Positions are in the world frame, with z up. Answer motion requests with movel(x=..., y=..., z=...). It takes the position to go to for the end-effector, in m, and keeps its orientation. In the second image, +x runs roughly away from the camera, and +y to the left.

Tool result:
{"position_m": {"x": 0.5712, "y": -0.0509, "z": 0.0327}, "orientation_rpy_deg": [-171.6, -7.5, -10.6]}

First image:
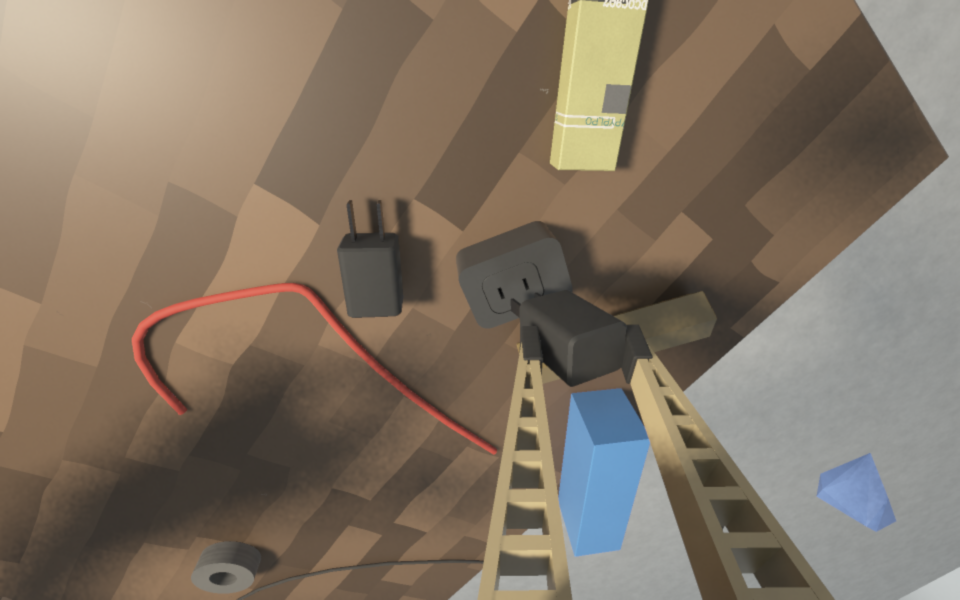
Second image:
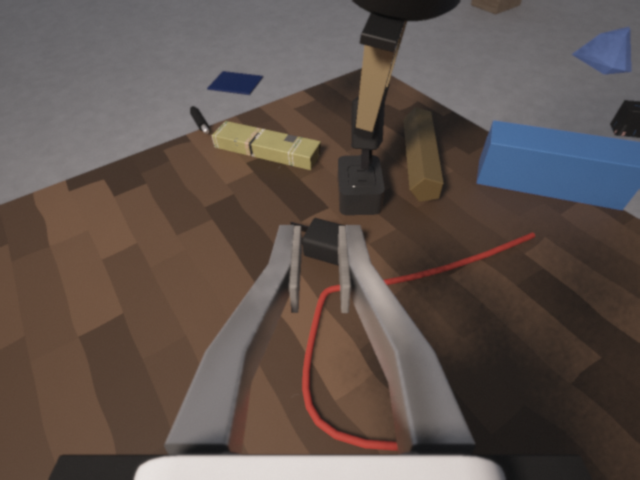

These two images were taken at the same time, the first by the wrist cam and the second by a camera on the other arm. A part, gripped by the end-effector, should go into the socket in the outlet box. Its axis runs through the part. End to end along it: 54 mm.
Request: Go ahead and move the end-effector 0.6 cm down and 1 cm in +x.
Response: movel(x=0.5812, y=-0.0509, z=0.0267)
